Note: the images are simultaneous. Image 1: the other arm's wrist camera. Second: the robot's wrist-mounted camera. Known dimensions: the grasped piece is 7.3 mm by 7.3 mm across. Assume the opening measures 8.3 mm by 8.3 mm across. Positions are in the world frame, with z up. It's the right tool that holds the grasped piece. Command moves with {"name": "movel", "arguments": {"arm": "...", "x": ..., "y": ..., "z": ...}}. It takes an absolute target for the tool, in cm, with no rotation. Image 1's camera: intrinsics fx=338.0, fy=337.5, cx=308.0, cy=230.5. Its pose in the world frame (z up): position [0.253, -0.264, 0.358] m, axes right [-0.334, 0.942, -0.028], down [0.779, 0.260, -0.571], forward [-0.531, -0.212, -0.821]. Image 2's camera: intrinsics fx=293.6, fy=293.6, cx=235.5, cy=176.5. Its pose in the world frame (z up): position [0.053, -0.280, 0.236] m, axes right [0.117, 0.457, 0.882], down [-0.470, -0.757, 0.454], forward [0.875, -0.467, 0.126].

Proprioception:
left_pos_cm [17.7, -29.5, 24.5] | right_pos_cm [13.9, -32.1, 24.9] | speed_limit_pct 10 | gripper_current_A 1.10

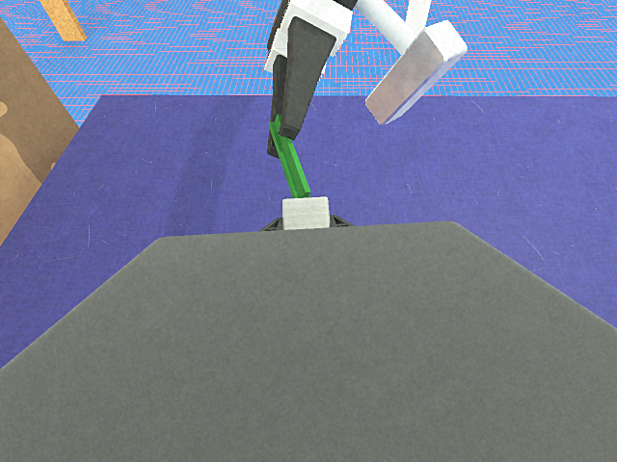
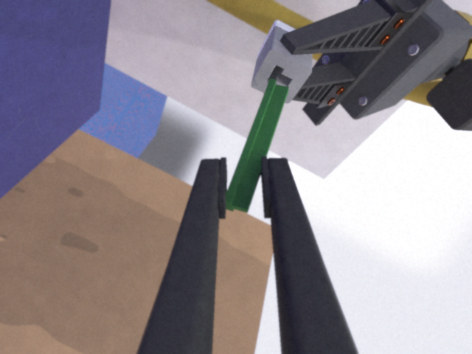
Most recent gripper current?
1.10 A
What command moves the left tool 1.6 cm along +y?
{"name": "movel", "arguments": {"arm": "left", "x": 17.7, "y": -27.9, "z": 24.5}}
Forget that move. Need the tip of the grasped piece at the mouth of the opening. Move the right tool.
{"name": "movel", "arguments": {"arm": "right", "x": 14.4, "y": -31.9, "z": 24.8}}
